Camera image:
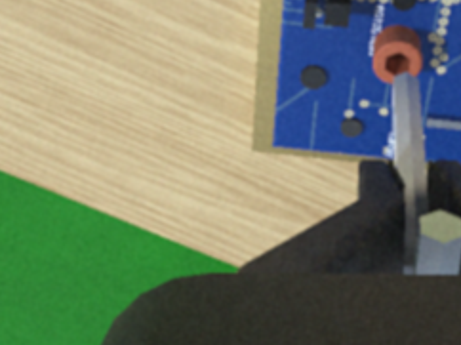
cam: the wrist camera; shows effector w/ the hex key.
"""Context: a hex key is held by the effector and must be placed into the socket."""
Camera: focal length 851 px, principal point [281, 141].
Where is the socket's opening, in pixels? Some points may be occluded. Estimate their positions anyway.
[397, 64]

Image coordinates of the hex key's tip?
[405, 83]

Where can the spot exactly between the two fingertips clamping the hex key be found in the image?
[408, 198]

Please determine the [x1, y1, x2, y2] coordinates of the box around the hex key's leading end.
[392, 71, 418, 94]

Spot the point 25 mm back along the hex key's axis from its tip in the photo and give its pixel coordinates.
[409, 156]

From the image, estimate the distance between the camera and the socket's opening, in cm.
18.9 cm

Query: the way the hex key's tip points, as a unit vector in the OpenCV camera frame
[0.09, -0.59, 0.80]

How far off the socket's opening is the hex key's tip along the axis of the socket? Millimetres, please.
11.3 mm

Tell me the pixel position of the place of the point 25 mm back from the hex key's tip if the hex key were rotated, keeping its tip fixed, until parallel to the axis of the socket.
[409, 155]

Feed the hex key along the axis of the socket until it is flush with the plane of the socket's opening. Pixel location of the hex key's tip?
[403, 55]

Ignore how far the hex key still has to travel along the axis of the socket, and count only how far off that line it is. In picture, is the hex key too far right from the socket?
Yes

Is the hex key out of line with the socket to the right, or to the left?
right

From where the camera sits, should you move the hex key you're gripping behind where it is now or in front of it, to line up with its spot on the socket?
Behind

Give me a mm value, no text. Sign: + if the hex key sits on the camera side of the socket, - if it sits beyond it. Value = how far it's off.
2.1

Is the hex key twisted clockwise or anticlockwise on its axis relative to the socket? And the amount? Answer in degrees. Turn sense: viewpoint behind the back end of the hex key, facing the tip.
Anticlockwise, 4°
